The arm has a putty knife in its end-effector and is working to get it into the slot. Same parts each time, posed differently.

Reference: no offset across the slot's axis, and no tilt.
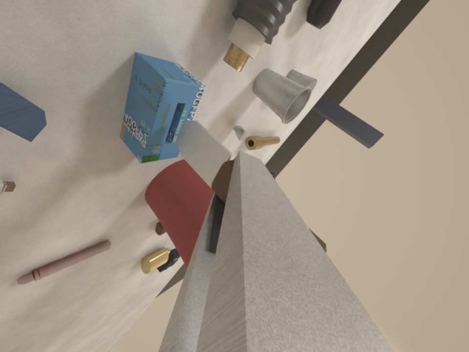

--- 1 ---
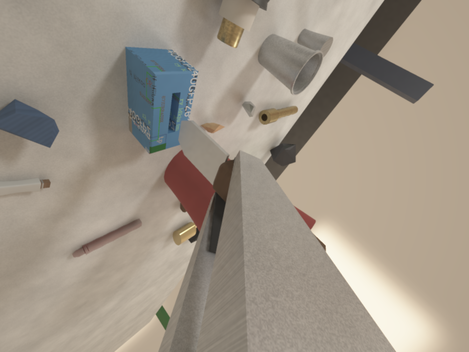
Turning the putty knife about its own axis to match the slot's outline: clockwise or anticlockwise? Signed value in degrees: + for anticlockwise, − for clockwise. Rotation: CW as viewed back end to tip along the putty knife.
0
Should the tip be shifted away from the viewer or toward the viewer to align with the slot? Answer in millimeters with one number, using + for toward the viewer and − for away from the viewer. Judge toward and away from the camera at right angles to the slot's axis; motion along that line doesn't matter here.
-1
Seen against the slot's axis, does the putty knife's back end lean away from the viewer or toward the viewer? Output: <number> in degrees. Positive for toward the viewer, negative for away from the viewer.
0
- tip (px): (180, 130)

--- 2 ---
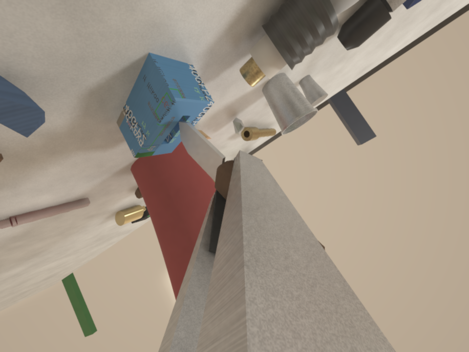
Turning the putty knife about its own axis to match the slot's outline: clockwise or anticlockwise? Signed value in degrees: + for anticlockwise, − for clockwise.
-26
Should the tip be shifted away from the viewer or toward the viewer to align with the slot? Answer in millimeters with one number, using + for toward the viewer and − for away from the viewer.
-2
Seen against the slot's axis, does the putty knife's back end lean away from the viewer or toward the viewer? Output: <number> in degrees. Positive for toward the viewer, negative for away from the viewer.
14
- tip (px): (180, 130)

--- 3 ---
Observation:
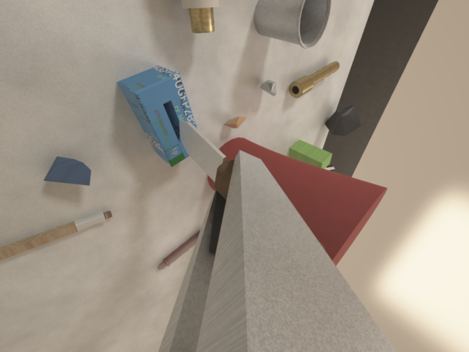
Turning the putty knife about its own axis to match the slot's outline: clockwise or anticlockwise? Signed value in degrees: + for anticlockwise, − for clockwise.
8
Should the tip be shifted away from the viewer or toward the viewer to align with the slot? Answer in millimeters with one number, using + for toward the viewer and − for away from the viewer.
-3
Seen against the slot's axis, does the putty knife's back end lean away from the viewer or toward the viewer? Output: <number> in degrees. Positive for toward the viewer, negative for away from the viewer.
-16
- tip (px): (180, 130)

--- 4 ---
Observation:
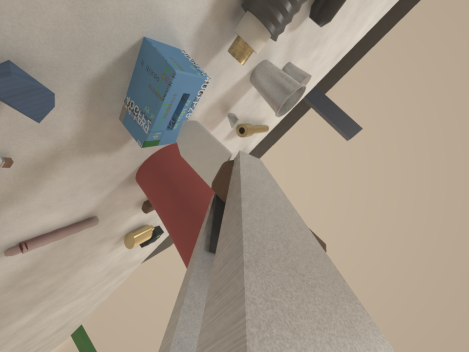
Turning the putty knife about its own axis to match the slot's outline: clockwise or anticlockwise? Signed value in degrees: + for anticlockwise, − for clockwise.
-1
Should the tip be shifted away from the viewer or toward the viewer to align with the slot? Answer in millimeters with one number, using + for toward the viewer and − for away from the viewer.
-3
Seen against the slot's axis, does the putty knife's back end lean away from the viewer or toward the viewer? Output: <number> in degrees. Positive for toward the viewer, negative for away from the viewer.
8
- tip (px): (180, 130)

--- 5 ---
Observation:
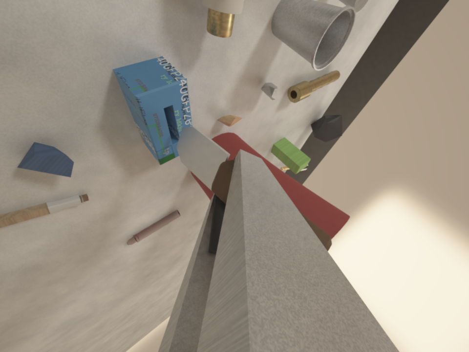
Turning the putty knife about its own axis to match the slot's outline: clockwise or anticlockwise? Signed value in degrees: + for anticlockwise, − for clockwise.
29
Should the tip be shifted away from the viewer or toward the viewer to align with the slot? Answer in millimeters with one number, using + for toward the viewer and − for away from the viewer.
4
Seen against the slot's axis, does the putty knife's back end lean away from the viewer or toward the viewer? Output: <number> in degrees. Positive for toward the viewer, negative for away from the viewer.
2
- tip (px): (179, 138)

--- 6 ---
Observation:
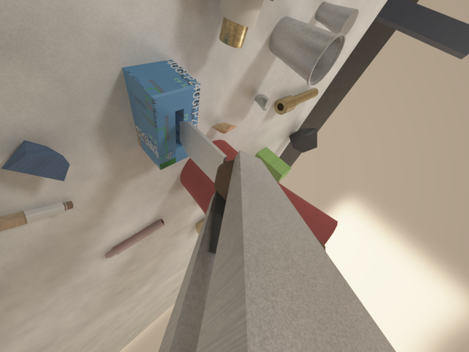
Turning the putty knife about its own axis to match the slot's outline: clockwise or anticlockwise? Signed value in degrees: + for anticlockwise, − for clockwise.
0
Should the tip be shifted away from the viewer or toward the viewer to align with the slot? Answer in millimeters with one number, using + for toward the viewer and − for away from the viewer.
0
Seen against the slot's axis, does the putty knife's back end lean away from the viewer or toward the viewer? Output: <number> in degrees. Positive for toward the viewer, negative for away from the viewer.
0
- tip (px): (180, 130)

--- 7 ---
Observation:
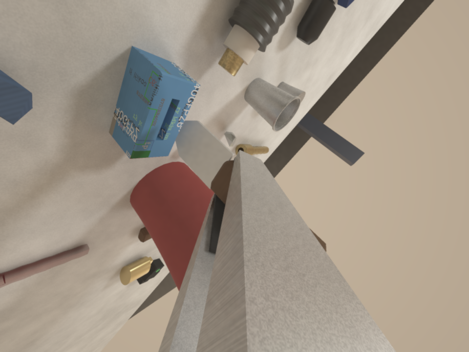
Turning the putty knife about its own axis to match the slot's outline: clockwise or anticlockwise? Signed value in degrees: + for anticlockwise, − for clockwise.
2
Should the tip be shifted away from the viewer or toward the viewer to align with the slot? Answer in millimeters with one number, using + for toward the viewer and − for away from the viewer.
2
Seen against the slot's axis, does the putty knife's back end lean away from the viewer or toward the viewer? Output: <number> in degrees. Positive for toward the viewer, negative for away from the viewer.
0
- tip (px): (180, 130)
